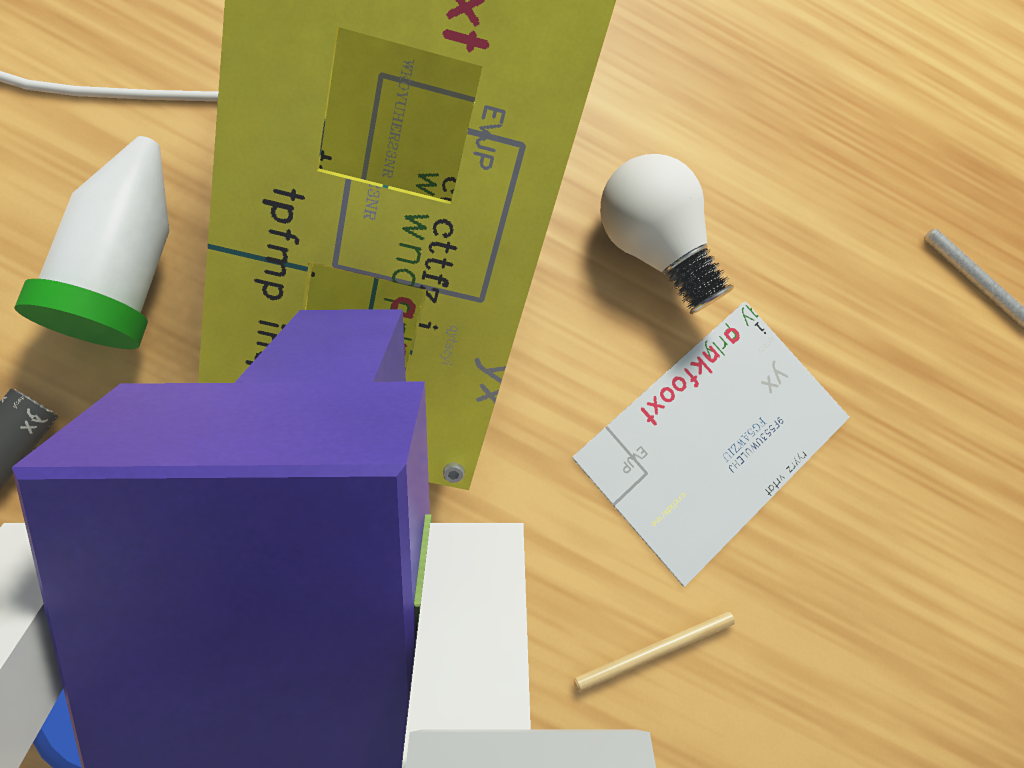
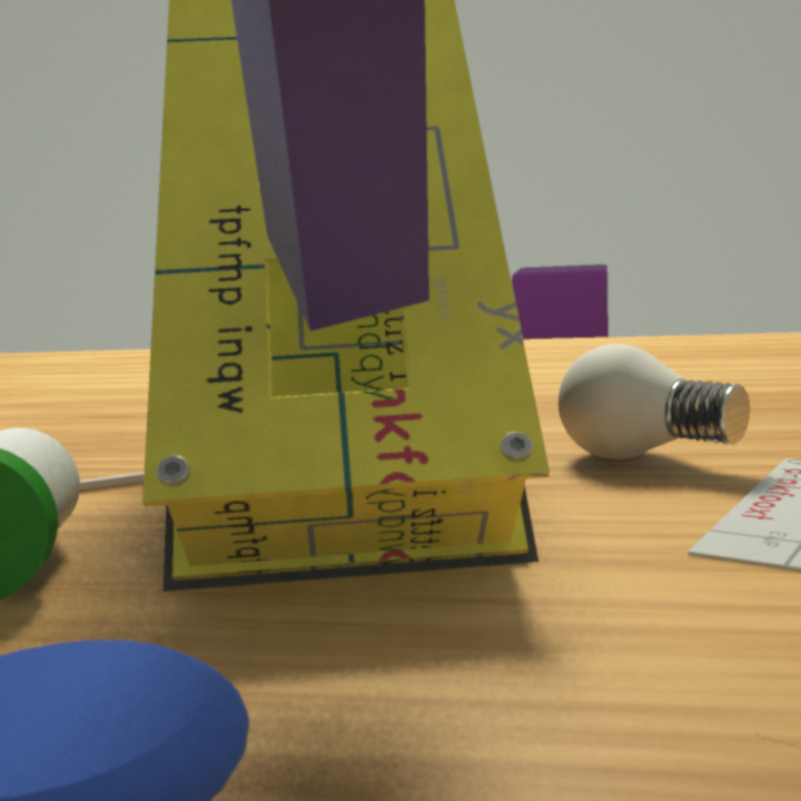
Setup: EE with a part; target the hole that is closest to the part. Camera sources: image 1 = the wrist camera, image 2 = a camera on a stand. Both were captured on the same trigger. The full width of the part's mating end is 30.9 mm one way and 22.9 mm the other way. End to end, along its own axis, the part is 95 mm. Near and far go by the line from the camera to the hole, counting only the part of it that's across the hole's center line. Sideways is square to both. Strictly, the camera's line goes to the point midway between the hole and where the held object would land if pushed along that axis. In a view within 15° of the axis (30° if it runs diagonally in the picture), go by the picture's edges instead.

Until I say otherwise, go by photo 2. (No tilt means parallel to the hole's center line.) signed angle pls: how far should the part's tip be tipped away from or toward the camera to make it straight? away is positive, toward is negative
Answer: +11.0°
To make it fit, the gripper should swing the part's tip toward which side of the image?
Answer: Left
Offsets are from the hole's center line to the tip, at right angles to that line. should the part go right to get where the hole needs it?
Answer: no
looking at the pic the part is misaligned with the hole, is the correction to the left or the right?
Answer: to the left
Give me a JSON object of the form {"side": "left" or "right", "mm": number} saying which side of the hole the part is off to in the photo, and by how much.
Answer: {"side": "right", "mm": 2}
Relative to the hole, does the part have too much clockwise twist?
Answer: No.
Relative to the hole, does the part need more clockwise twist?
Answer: Yes.
